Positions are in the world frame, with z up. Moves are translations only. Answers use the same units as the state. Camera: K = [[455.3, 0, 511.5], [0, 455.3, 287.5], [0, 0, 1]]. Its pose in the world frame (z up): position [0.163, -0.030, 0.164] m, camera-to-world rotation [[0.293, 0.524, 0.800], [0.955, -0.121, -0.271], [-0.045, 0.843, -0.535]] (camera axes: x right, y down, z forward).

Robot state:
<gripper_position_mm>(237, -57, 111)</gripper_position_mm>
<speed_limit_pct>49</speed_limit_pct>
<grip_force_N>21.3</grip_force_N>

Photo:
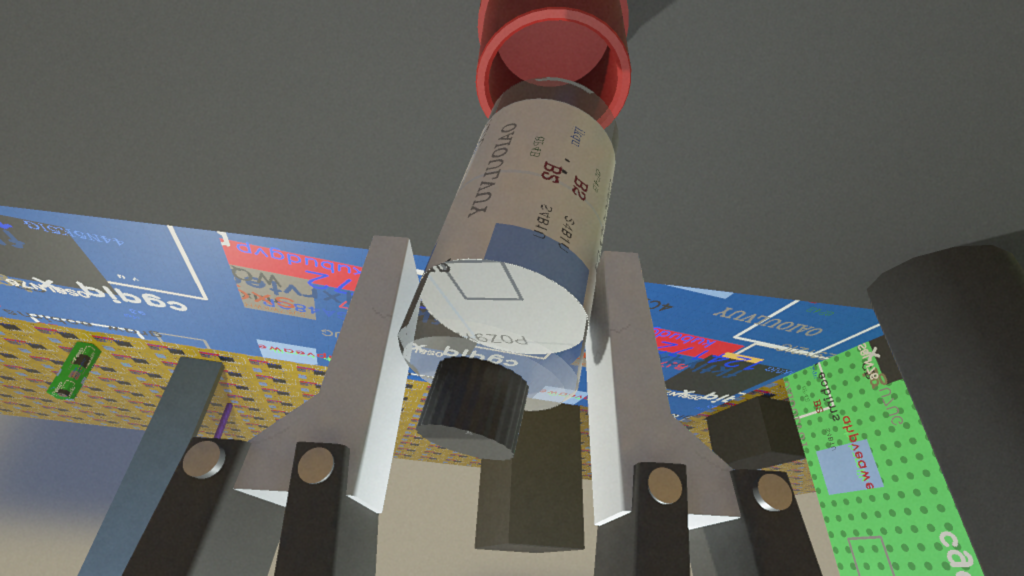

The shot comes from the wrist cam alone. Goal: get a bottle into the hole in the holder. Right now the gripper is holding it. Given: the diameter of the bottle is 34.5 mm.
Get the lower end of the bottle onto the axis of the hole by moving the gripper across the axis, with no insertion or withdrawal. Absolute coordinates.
(240, -58, 111)
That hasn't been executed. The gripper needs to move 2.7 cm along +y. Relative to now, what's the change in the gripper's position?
(0, 27, 0)
